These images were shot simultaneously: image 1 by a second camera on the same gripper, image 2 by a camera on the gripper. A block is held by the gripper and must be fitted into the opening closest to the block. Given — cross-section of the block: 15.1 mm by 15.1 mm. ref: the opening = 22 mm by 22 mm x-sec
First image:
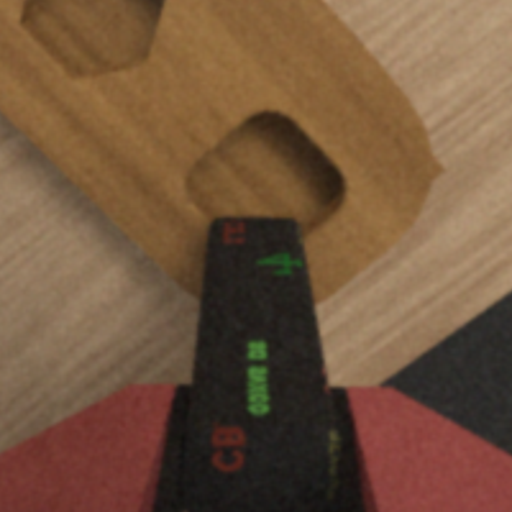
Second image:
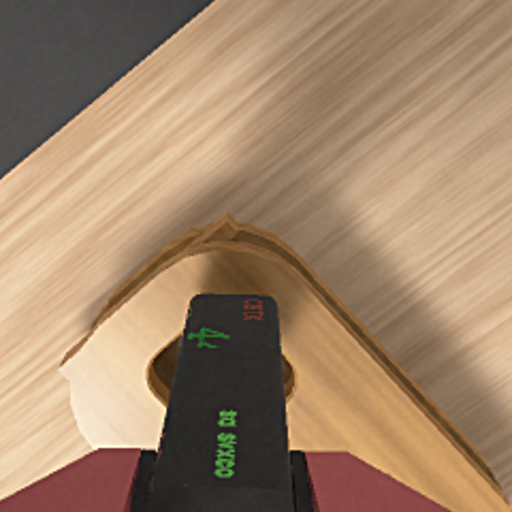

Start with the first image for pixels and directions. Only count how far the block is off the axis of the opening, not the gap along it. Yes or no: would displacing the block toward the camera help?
Yes
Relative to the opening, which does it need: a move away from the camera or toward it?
toward
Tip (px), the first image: (254, 260)
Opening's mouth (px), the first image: (266, 189)
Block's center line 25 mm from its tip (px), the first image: (256, 332)
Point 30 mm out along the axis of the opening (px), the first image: (269, 262)
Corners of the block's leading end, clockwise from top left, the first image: (208, 216), (301, 217), (299, 303), (208, 302)
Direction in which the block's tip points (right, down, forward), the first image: [-0.03, -0.26, 0.97]
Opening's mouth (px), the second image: (221, 378)
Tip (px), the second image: (233, 336)
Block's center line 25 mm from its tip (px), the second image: (228, 403)
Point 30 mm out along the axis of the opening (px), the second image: (216, 465)
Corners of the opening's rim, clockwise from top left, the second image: (136, 373), (226, 296), (307, 382), (217, 455)
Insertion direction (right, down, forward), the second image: [0.01, -0.23, 0.97]
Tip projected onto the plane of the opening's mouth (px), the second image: (233, 324)
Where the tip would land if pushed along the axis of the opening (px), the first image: (254, 247)
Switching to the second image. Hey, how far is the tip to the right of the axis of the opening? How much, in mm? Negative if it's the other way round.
1.6
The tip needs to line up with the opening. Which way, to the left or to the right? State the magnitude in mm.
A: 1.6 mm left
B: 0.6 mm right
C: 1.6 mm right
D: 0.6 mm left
A
